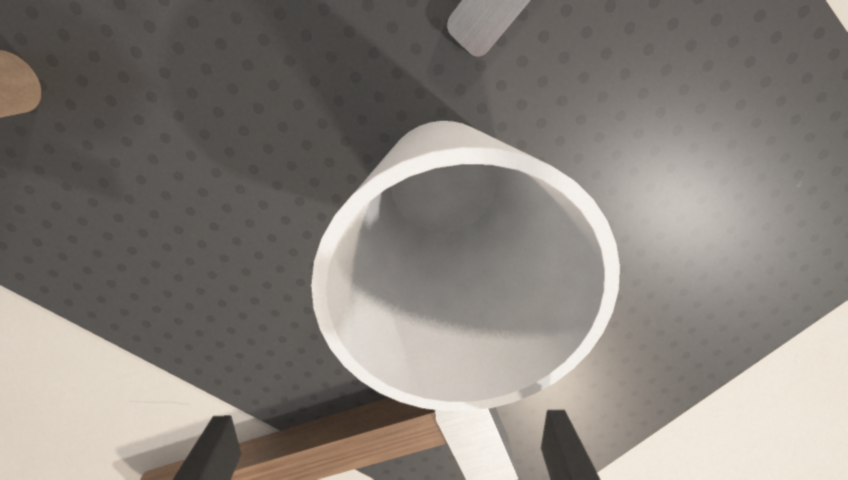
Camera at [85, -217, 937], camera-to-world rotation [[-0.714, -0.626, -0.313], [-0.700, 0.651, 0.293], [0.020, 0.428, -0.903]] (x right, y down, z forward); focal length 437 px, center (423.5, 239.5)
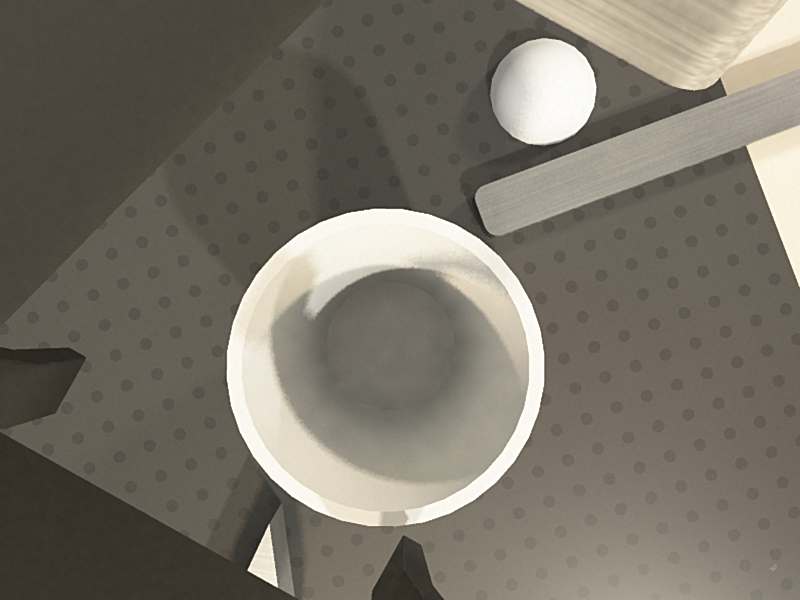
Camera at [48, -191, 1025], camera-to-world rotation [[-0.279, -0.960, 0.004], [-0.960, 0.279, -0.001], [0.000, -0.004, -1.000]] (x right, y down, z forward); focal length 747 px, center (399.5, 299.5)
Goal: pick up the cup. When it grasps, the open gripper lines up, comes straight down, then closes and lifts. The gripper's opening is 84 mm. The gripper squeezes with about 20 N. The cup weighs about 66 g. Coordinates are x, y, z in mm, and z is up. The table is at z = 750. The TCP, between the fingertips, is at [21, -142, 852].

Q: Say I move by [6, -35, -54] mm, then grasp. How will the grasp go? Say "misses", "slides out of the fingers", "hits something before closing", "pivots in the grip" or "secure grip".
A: secure grip

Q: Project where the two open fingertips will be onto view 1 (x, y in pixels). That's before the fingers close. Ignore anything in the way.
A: [334, 250] and [568, 247]

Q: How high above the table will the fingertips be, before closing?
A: 48 mm

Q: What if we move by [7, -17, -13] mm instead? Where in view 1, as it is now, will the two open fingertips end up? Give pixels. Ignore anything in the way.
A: [266, 354] and [560, 349]

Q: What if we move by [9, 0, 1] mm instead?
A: [207, 422] and [524, 417]
